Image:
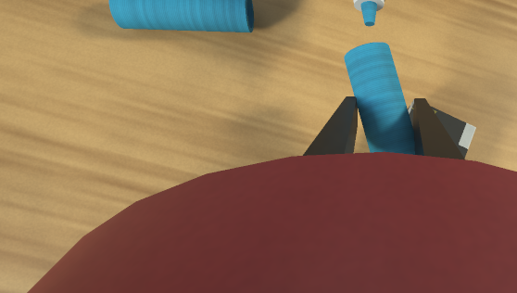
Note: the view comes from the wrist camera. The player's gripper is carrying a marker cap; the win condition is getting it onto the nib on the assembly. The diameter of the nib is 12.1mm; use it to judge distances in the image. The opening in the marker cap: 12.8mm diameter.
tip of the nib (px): (369, 24)
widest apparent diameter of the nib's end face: 10 px
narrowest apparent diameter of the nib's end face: 4 px
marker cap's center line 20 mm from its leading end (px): (381, 105)
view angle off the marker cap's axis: 71°
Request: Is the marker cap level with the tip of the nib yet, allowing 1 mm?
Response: no
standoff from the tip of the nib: 10.3 mm
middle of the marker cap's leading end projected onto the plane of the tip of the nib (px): (365, 24)
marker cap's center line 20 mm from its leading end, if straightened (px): (368, 106)
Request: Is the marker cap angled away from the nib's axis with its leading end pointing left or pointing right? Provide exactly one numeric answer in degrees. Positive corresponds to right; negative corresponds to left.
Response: -14
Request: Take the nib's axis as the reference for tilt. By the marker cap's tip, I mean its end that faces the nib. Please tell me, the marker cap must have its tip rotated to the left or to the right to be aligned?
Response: To the right.
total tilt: 14°
